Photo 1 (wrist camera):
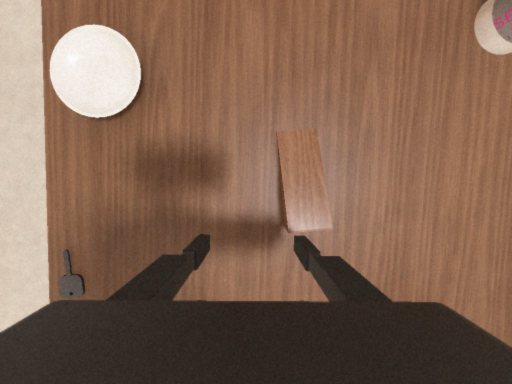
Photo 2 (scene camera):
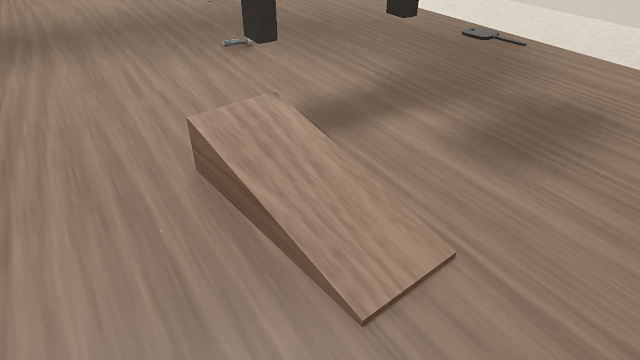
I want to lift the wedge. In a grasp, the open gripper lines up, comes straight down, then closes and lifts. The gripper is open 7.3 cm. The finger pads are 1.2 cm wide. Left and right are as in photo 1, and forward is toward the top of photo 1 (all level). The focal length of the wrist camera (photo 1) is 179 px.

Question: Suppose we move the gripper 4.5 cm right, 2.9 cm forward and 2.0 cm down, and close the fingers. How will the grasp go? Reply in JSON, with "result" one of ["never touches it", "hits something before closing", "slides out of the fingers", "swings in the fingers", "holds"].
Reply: {"result": "never touches it"}

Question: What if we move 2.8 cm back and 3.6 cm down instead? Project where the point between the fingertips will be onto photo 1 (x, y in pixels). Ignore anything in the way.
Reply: (252, 257)

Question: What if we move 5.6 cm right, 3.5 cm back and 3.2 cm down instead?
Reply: (304, 265)

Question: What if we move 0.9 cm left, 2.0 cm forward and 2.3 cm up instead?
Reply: (239, 226)

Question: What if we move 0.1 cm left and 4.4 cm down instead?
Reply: (251, 229)

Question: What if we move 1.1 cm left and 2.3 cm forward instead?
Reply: (239, 217)
